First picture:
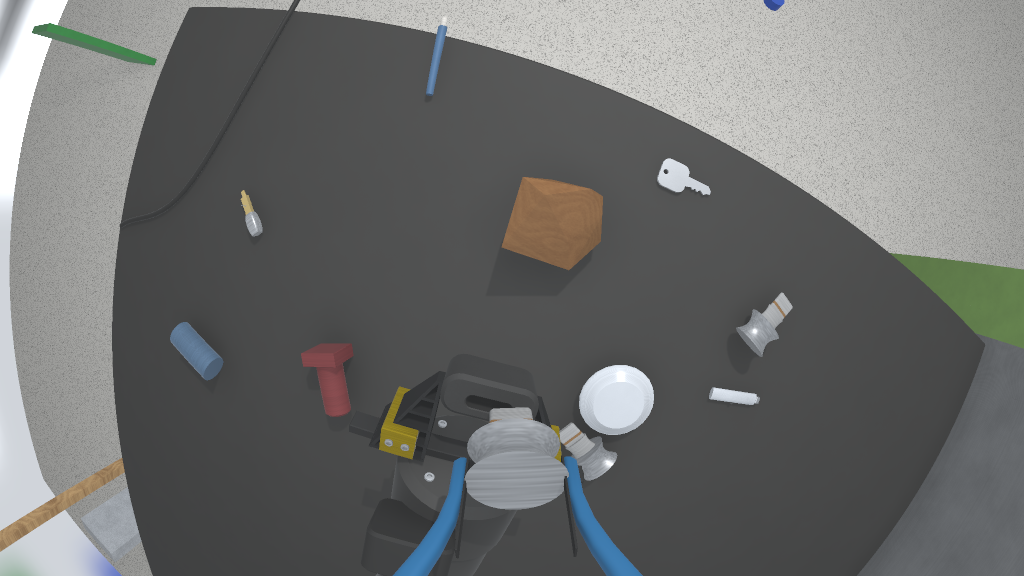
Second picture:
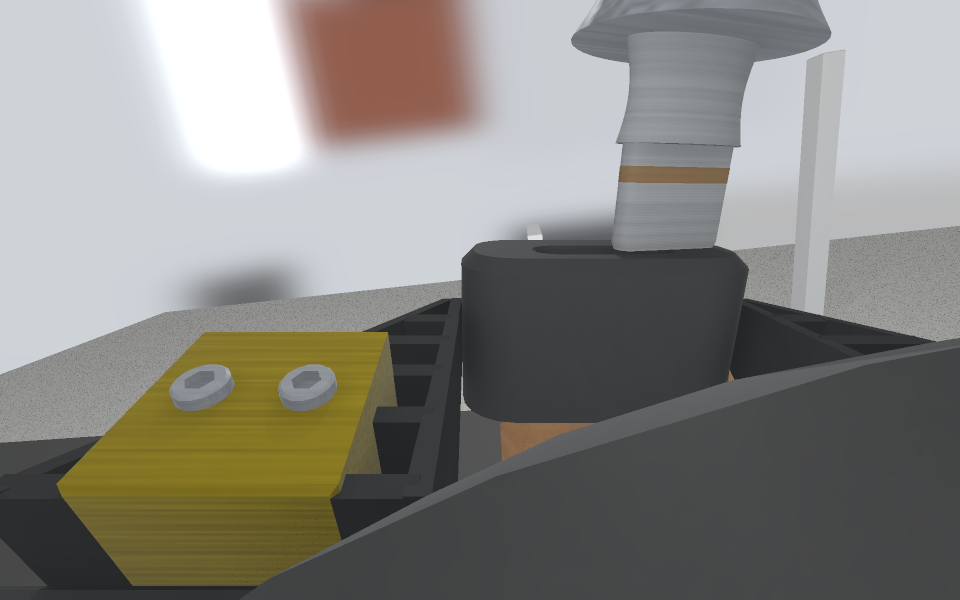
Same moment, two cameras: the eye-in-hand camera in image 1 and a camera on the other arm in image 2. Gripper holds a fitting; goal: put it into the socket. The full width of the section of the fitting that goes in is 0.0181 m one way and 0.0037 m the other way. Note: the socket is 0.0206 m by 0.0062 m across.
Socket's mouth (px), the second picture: (602, 249)
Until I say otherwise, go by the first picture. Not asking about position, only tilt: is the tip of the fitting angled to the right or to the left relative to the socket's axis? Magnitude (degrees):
Left, 1.0°
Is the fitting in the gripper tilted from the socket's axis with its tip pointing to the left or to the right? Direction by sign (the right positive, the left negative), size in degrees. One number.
-1.0
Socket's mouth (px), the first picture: (488, 406)
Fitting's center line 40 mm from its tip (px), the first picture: (515, 467)
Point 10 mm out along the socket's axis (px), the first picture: (488, 417)
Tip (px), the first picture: (510, 411)
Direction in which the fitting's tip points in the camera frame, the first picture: [-0.05, -0.21, 0.98]
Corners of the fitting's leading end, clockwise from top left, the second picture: (609, 247), (699, 243), (716, 247), (623, 251)
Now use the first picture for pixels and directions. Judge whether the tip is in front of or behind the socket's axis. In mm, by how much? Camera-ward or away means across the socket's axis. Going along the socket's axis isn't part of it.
Behind, 2.4 mm
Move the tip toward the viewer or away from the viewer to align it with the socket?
Toward
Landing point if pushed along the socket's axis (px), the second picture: (663, 249)
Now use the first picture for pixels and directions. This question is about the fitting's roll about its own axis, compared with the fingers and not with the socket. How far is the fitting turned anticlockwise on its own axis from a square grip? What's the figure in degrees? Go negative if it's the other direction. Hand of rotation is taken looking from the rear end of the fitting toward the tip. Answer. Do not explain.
0.1
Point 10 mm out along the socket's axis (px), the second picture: (608, 182)
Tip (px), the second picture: (663, 247)
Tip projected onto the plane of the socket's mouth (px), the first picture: (510, 411)
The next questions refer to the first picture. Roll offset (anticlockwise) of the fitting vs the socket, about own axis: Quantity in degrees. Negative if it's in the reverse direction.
17.0
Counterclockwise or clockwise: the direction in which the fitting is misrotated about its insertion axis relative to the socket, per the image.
counterclockwise
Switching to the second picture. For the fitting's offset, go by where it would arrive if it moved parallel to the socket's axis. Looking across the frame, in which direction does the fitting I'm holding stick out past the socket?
To the right.
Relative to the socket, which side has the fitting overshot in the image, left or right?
Right
